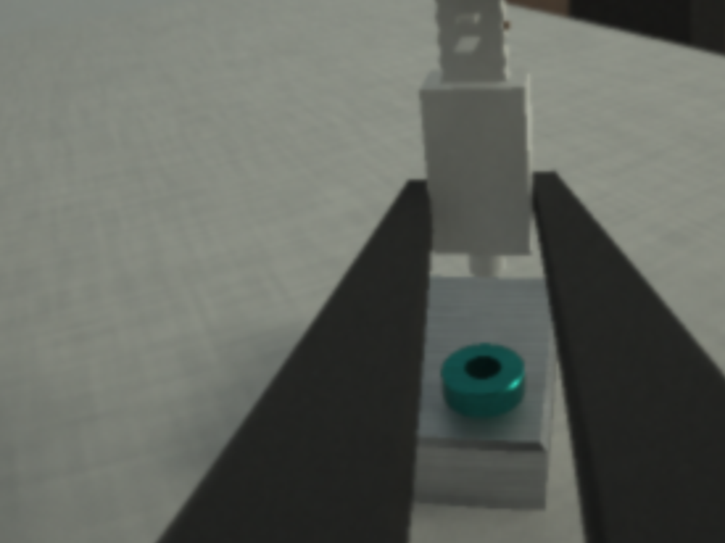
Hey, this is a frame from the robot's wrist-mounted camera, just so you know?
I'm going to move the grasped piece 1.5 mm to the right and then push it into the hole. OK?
No. That move goes the wrong way. Shift the grasped piece 1.5 mm to the left. Then push it straight in.

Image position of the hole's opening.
(482,367)

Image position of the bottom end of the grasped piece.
(486,269)

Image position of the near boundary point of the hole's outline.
(483,379)

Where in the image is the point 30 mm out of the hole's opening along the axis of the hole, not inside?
(475,233)

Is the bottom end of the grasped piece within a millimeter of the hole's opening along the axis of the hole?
No

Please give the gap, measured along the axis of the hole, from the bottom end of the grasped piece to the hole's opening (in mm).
22.6

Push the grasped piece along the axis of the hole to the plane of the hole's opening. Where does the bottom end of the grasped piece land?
(490,366)
